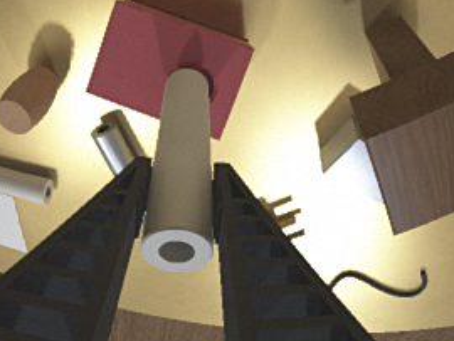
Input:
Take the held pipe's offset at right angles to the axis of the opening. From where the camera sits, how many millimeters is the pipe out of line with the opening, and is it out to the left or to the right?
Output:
1.9 mm, to the left
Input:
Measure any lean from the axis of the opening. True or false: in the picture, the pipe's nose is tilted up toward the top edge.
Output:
True
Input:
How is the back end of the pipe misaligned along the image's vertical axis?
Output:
Tilted down
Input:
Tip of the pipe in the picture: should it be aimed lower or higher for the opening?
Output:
lower
